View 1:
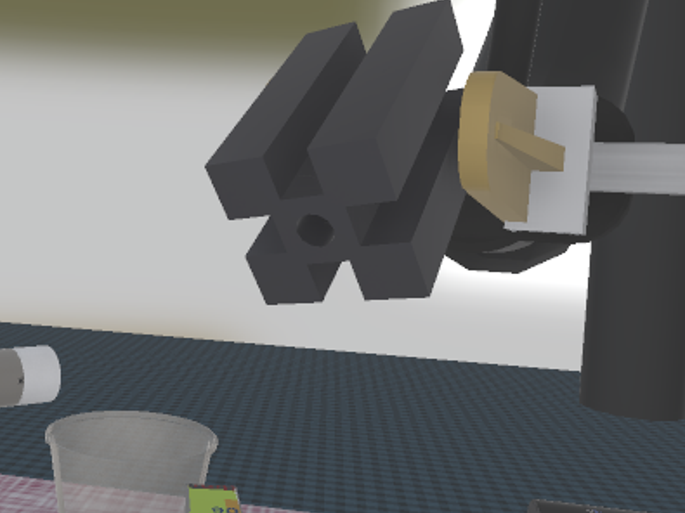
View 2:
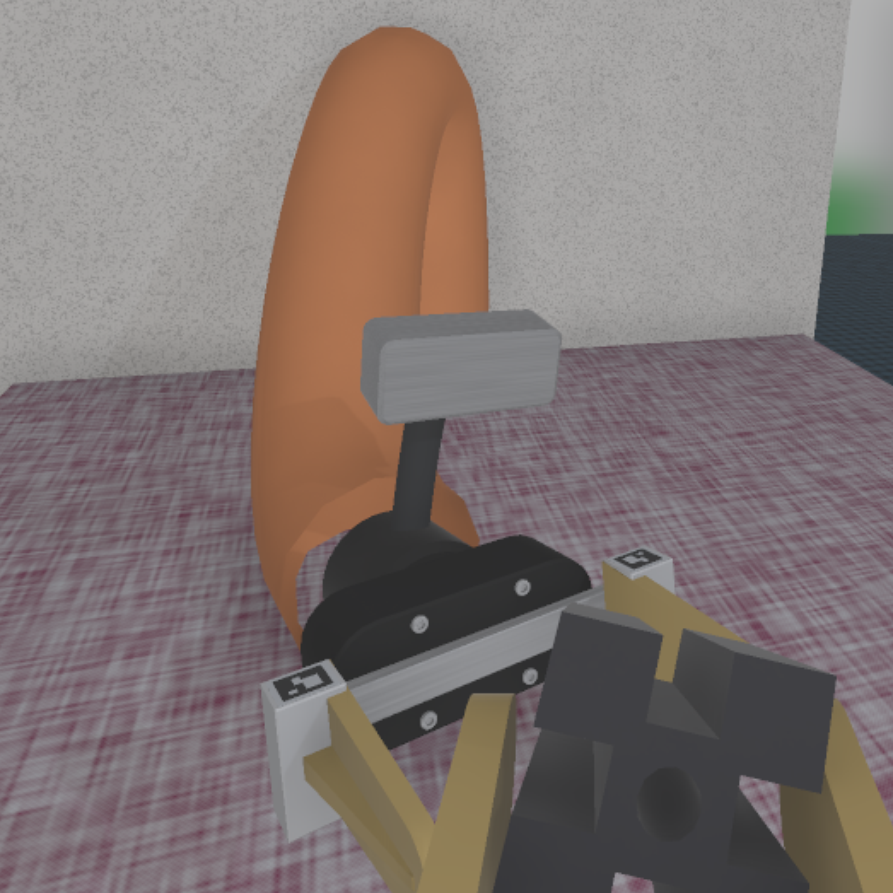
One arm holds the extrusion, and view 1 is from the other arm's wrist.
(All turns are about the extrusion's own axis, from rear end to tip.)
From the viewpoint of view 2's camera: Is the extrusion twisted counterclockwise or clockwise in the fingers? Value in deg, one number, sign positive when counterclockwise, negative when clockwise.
-11
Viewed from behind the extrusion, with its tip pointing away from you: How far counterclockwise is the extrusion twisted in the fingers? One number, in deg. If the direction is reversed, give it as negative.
-11
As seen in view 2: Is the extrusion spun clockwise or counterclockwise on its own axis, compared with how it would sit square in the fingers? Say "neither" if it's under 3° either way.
Clockwise
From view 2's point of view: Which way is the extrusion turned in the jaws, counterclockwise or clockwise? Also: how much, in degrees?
Clockwise, 11°
